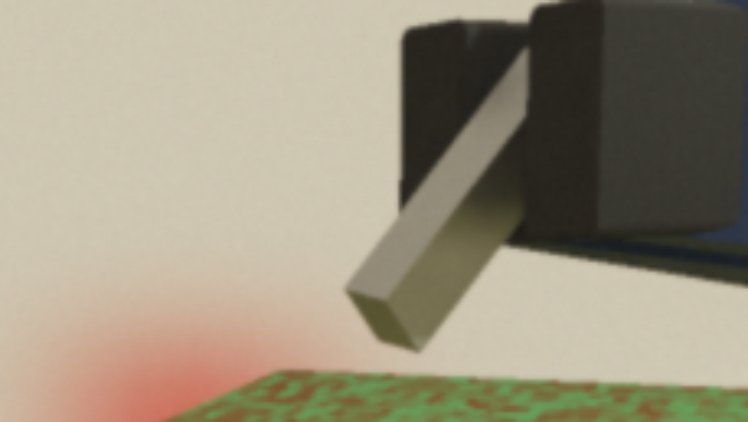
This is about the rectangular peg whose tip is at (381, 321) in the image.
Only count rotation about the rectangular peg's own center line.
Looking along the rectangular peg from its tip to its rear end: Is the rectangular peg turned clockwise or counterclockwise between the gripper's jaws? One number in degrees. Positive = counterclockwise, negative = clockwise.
-11

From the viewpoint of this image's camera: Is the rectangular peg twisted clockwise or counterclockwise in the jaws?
clockwise

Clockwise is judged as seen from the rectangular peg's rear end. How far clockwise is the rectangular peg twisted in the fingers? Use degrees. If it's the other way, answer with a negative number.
-11
